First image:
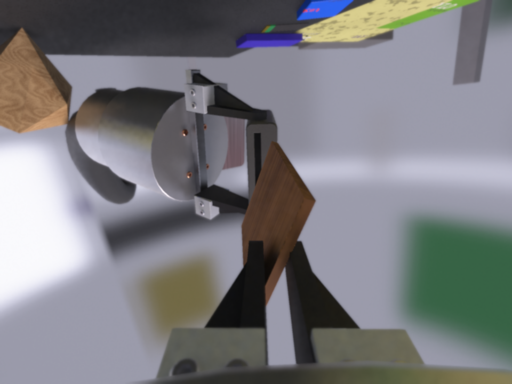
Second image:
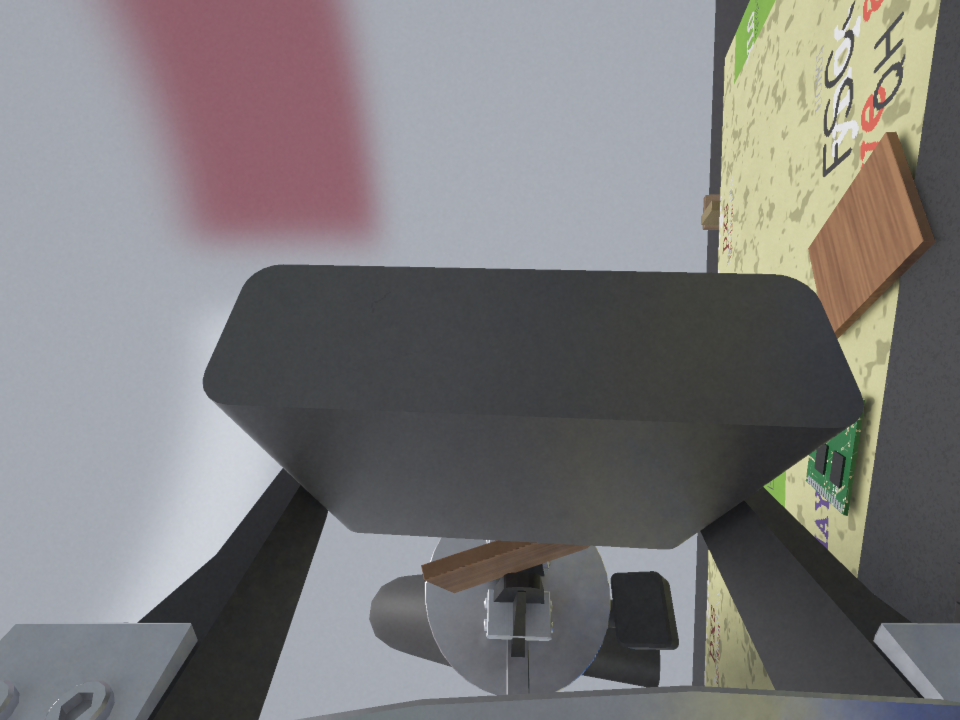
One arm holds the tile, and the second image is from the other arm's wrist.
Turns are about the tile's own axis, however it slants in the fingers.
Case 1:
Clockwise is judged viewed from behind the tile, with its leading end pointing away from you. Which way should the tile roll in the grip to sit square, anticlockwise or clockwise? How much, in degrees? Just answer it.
anticlockwise, 19°
